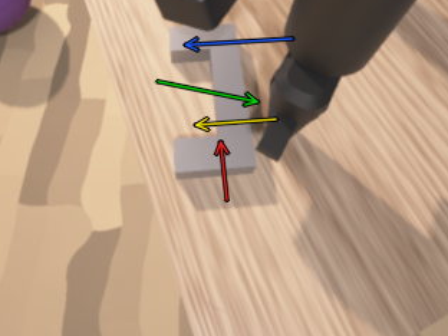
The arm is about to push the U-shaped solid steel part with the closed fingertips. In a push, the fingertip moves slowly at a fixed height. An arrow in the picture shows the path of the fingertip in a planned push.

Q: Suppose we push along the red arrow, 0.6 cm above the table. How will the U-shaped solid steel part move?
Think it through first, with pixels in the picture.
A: The push goes from [226, 200] to [220, 142].
In the picture, it goes mostly up.
The center of mass is at [216, 94].
The push's line passes through the center of mass.
Pushing up, through the center of mass, slides it with almost no turn.
Answer: It slides along with almost no turn.
